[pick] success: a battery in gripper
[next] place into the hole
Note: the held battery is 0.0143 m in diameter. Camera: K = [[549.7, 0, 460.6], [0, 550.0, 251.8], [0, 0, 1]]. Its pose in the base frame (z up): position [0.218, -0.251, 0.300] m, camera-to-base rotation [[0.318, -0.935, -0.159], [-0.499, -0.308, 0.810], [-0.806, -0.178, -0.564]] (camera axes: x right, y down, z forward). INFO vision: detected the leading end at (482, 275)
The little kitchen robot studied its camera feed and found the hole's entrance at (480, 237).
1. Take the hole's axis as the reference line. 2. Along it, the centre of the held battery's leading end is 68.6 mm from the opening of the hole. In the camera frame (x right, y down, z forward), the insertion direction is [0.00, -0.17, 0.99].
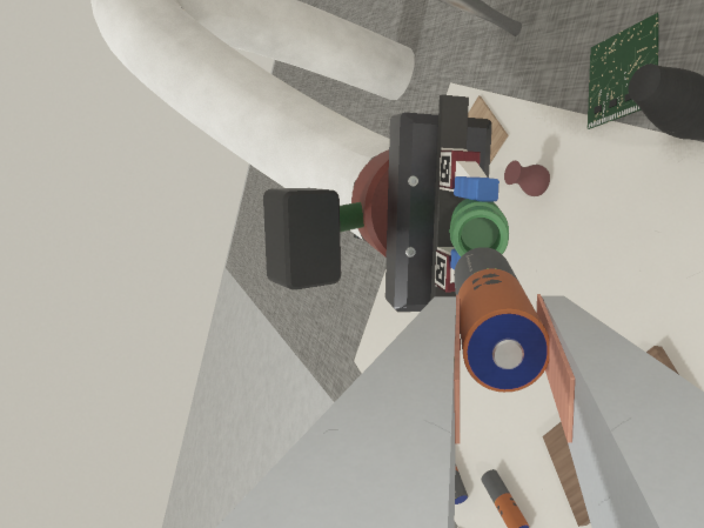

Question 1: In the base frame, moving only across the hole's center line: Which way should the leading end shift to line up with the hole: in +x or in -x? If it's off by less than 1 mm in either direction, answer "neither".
neither
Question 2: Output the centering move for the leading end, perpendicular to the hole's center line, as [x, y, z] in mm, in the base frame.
[0.3, -1.0, -1.6]
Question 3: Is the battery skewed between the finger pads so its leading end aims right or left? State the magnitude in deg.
2 degrees left
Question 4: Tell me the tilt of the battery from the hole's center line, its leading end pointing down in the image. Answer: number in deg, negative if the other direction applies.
-2
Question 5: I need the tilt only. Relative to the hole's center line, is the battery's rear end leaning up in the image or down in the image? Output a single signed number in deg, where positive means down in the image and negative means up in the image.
+2
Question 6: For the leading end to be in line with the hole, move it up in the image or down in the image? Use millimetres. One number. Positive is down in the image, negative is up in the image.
+0.3
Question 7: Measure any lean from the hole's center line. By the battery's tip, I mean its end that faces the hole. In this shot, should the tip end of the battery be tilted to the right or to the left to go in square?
It should be tilted to the right.
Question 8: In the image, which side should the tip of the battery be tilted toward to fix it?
Right
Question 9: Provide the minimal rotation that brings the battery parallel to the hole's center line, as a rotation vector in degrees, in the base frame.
[-3, 1, 1]
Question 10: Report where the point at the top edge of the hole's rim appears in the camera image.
(480, 217)
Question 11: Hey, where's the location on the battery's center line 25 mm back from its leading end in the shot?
(492, 305)
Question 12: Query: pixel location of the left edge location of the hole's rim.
(460, 237)
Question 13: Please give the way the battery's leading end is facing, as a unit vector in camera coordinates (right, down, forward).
[-0.04, -0.21, 0.98]
